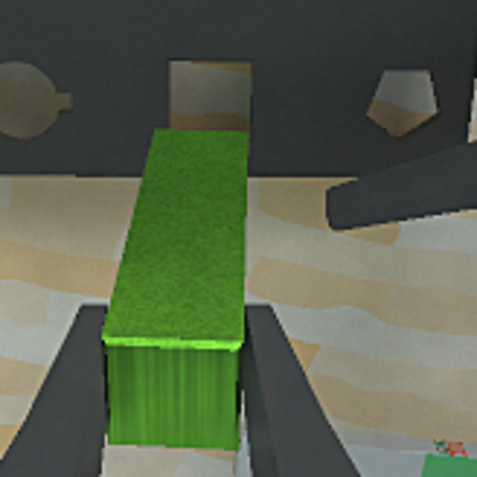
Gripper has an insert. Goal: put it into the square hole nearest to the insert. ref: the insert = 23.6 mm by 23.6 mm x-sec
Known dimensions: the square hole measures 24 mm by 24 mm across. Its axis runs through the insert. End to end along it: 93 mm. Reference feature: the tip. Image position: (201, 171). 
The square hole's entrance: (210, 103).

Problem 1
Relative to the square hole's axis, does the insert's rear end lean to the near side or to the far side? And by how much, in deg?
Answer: Far side, 6 deg

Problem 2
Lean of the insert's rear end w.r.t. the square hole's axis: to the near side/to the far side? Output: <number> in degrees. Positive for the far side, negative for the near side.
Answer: 6

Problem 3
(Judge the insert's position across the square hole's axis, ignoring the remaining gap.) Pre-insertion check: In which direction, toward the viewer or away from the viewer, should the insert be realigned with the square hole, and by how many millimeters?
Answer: Toward the viewer, 8.6 mm

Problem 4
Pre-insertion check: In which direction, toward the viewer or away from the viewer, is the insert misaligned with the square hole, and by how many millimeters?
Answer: Away from the viewer, 8.6 mm

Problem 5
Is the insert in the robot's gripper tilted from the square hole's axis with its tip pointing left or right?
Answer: Right

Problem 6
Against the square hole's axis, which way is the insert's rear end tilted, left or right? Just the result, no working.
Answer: Left
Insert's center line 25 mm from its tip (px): (195, 216)
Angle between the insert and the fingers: 9 deg
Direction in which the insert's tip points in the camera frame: [0.08, -0.50, 0.86]

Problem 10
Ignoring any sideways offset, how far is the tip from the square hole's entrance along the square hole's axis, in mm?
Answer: Unclear when looking along the axis: roughly 16 to 44 mm. A side view would help.
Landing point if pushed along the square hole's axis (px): (200, 132)
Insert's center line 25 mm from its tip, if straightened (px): (202, 205)
